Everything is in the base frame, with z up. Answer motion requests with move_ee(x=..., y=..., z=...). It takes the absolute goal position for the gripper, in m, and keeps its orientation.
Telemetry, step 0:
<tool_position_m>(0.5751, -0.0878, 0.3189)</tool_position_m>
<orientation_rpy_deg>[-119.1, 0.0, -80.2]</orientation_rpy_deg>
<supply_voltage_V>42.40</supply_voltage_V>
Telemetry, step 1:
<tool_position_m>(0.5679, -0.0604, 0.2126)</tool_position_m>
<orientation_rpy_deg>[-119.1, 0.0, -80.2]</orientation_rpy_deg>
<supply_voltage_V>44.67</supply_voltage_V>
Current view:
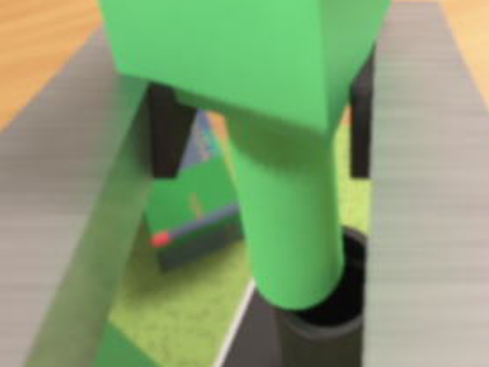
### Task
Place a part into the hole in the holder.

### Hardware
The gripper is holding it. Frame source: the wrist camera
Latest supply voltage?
44.67 V

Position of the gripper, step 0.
(0.5751, -0.0878, 0.3189)

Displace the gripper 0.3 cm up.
move_ee(x=0.5679, y=-0.0604, z=0.2156)
